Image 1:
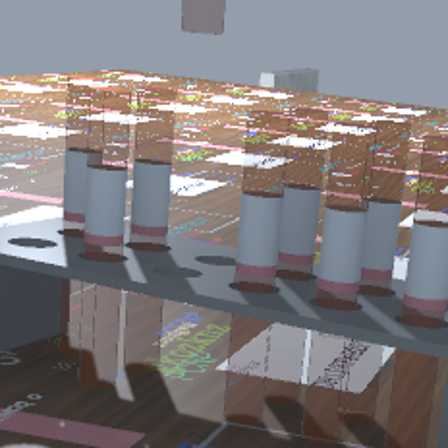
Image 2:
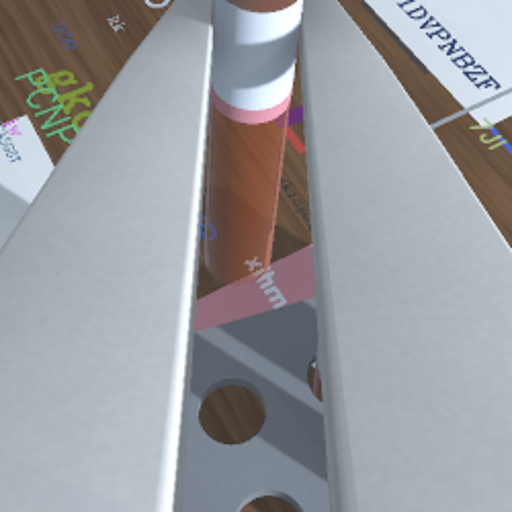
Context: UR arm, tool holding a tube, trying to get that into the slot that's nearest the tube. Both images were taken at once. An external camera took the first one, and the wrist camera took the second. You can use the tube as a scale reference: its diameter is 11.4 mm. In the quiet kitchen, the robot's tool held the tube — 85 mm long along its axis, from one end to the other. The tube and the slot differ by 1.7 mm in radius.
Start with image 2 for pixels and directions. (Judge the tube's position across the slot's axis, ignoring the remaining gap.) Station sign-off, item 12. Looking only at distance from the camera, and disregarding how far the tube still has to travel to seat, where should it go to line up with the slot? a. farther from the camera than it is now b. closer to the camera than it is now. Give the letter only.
a
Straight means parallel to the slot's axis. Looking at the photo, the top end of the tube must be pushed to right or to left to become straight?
left
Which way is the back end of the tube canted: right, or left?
It's canted right.
